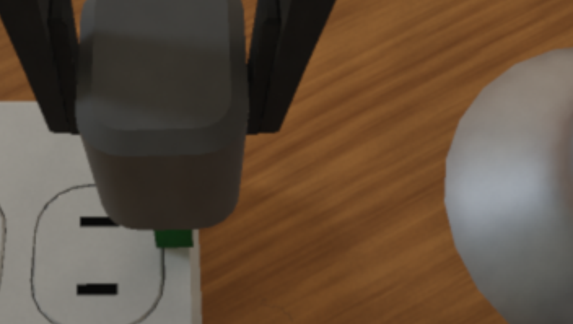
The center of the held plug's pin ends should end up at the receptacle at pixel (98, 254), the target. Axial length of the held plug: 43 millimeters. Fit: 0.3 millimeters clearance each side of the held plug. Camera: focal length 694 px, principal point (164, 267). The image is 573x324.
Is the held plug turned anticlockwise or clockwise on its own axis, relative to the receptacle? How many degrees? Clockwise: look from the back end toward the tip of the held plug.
Clockwise, 1 degree
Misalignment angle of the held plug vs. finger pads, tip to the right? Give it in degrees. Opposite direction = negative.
3
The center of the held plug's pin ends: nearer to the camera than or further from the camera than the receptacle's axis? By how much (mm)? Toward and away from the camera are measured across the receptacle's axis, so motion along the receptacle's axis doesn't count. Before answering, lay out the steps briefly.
Tip at (174, 210), receptacle at (98, 254)
Gap along the axis ≈ 0.7 mm
Pushed straight in, it lands at (174, 212)
Its miss has a component of 36.0 px further from the camera
Scale that way ≈ 5.18 px/mm
Offset = 36.0 / 5.18 = 6.9 mm
So: Further, 6.9 mm
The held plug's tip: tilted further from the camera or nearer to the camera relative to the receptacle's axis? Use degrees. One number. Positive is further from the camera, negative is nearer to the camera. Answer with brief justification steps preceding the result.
If it were straight, the held plug would be seen about 29° from end-on
It's seen about 25° from end-on
Its back end leans 29 - 25 = 4° nearer to the camera, so its tip points further from the camera
So: 4
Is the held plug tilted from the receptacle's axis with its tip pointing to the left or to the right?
Right
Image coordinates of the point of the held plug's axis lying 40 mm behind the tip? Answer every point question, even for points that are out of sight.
(162, 66)
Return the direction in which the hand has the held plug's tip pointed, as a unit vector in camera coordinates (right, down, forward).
[0.05, 0.35, 0.93]
